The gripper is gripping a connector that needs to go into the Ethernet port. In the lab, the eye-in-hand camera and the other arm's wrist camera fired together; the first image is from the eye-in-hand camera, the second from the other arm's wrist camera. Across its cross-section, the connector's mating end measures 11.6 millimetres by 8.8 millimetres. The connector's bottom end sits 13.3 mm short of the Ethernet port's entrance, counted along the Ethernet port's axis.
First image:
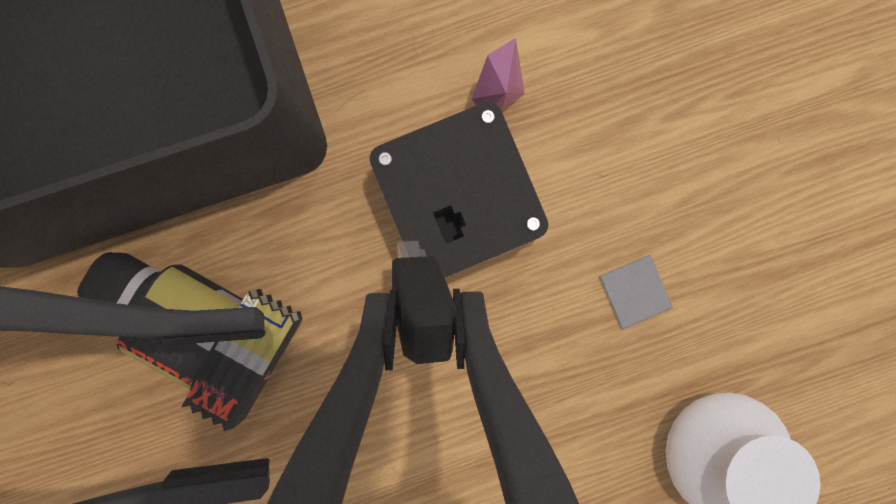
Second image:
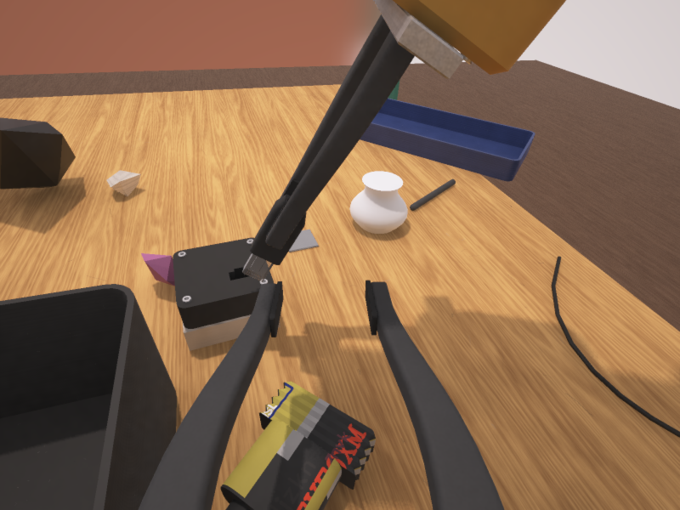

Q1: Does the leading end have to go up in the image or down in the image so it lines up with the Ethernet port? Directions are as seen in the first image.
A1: up

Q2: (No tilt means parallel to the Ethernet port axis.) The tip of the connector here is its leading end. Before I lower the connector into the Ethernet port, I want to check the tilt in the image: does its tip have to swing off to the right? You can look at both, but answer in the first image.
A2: Yes

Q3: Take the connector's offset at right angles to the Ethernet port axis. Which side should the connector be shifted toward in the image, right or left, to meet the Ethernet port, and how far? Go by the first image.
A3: Right, 14 mm

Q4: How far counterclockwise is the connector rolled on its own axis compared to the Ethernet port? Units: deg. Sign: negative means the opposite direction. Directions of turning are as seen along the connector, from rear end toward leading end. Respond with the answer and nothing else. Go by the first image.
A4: -22

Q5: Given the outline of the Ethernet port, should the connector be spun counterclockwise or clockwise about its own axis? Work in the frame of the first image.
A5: counterclockwise

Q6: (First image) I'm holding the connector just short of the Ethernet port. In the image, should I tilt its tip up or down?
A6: Down
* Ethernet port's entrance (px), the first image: (448, 224)
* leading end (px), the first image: (407, 256)
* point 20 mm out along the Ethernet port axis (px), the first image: (450, 219)
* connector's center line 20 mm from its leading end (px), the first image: (416, 288)
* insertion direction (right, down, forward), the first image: [-0.03, 0.03, 1.00]
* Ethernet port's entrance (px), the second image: (240, 274)
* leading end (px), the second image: (253, 274)
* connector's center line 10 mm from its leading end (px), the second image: (261, 260)
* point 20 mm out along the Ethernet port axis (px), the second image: (235, 247)
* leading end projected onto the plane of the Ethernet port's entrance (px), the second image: (255, 292)
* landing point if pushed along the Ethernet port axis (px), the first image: (409, 257)

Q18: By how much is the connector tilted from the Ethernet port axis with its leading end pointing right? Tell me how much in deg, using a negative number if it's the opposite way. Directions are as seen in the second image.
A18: -31
